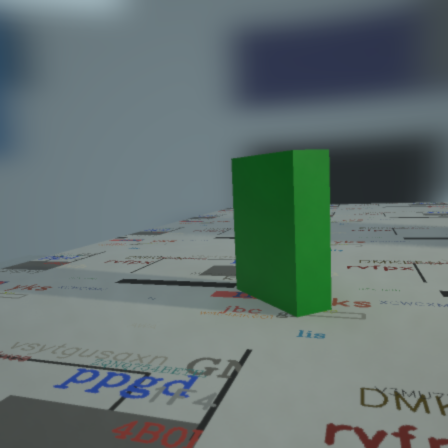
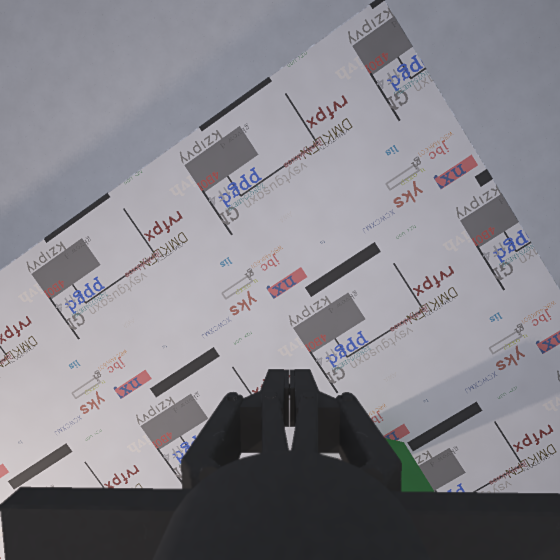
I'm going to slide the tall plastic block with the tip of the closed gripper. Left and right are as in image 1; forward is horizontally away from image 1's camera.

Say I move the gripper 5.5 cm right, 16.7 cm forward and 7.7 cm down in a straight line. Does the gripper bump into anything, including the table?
Yes
